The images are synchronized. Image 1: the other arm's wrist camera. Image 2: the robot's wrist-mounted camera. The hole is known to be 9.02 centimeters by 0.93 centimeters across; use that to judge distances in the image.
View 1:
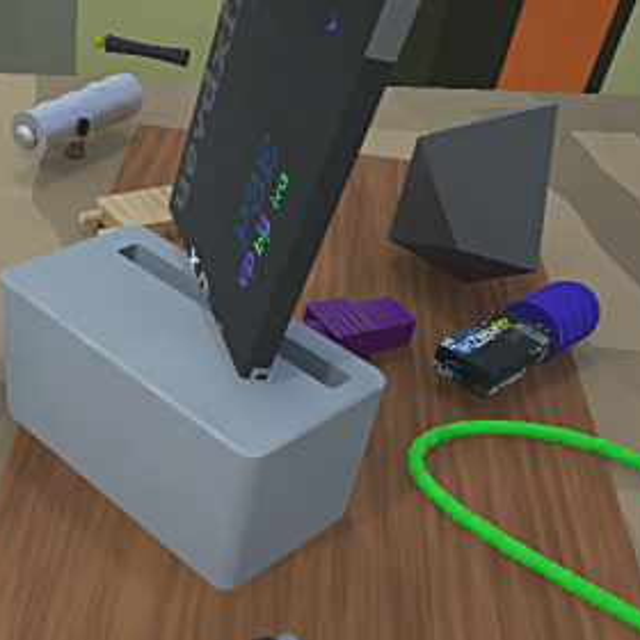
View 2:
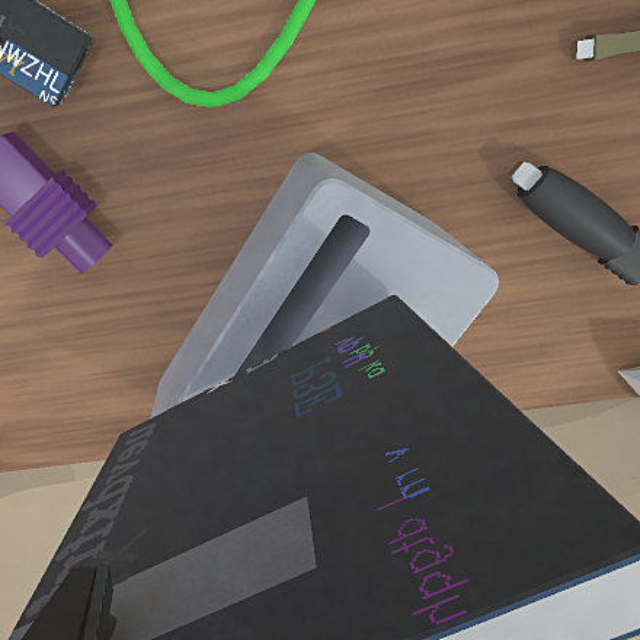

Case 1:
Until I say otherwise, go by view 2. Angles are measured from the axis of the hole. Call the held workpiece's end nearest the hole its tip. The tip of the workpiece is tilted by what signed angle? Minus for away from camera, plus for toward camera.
-10°
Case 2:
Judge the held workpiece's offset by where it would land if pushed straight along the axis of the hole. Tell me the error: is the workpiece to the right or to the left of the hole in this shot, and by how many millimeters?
To the left, 3.7 millimeters
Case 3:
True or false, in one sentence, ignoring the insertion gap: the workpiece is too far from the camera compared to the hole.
True, it is too far from the camera.
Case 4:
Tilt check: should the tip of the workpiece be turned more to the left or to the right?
left
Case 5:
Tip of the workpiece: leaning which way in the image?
Right
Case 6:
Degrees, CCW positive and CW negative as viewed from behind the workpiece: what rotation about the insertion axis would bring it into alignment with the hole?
30°
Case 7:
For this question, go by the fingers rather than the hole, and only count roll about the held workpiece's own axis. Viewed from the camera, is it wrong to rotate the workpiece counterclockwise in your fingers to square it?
Yes
